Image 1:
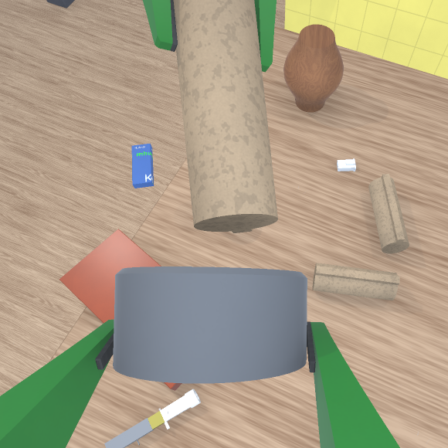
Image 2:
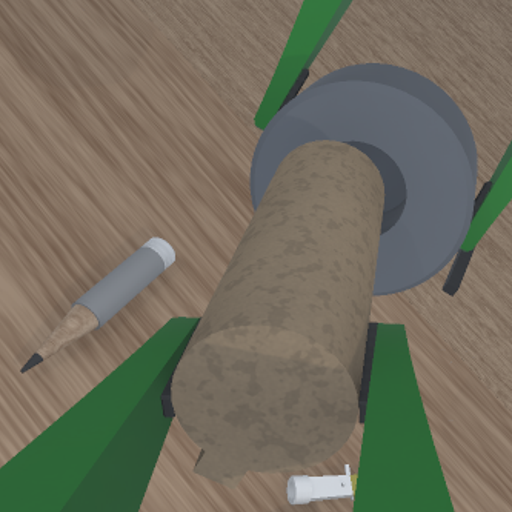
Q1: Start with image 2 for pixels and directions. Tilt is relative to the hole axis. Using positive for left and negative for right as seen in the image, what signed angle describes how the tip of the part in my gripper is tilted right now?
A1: 6°
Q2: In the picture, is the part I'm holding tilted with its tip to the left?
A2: Yes
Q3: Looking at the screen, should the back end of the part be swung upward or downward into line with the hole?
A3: upward
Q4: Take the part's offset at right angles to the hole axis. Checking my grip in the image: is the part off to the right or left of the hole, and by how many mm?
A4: Left, 3 mm
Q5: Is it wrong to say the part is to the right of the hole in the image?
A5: Yes
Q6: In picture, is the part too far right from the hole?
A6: No
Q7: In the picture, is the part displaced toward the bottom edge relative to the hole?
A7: No
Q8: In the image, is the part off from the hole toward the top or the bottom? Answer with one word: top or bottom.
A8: top
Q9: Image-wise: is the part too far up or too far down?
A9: Too far up
